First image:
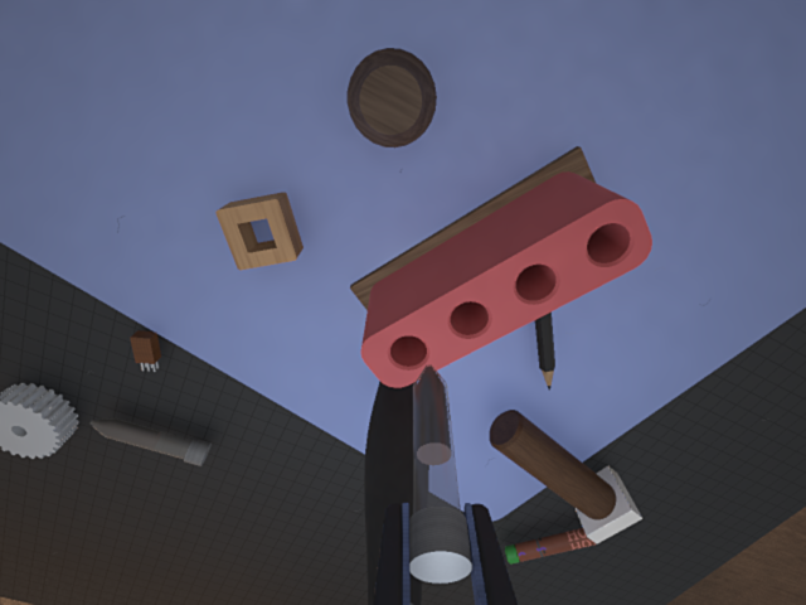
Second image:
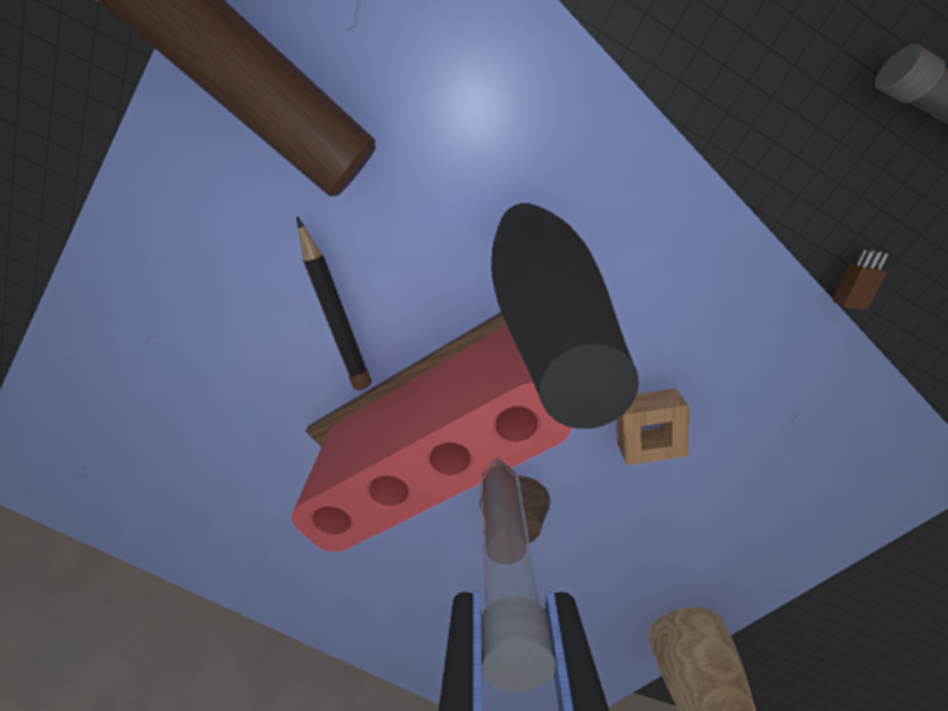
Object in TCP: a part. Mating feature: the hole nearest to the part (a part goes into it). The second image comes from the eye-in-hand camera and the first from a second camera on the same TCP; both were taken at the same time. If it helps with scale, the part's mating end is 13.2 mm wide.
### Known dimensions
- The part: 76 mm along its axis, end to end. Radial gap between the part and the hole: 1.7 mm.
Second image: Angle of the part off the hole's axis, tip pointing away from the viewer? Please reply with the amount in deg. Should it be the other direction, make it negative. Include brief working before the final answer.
If it were straight, the part would be seen about 40° from end-on
It's seen about 35° from end-on
Its rear end leans 40 - 35 = 5° toward the viewer, so its tip points away from the viewer
Answer: 5
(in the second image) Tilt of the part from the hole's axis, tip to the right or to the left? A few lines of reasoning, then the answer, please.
Tip at (497, 461)
50 mm back along its center line: (508, 571)
If it were straight, that would be at (505, 583)
The difference has a component of 4.9 px to the right
At about 3.77 px/mm, that's 4.9 / 3.77 = 1.3 mm
Its rear end leans asin(1.3 / 50) = 1° that way, so its tip points to the left
Answer: left
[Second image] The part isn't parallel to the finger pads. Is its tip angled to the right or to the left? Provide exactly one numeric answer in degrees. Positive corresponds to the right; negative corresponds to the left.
-1
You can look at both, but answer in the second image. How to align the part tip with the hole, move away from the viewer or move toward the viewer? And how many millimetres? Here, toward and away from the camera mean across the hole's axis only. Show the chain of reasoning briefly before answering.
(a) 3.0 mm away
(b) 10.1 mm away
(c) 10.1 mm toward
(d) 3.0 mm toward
The second image: tip at (497, 461), hole at (516, 426)
The first image: tip at (429, 367), hole at (408, 352)
Let g be the gap along the axis, d the offset away from the second image's camera, and s the offset to the right in the second image
s ≈ -8.6 mm
In the second image it looks 11.6 mm out along the axis: 0.58 g + 0.81 d + 0.03 s = 11.6
In the first image it looks 6.0 mm out along the axis: 0.56 g - 0.82 d + 0.07 s = 6.0
Solving: g = 16.2 mm, d = 3.0 mm
Answer: d
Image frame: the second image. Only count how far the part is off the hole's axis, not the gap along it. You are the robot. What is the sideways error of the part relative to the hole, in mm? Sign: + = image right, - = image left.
-8.6 mm
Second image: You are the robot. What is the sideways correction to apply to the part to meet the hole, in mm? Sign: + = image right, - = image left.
+8.6 mm
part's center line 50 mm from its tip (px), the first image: (435, 476)
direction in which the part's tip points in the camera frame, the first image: [0.02, -0.53, 0.85]
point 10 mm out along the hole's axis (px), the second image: (519, 442)
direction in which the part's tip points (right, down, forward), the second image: [-0.02, -0.38, 0.93]
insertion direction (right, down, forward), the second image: [0.00, -0.46, 0.89]
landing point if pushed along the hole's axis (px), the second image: (495, 434)
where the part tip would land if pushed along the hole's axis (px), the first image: (427, 345)
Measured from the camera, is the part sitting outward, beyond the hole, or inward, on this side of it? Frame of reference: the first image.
Inward
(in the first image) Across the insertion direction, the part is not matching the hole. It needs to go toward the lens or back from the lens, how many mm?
Back from the lens, 3.4 mm.
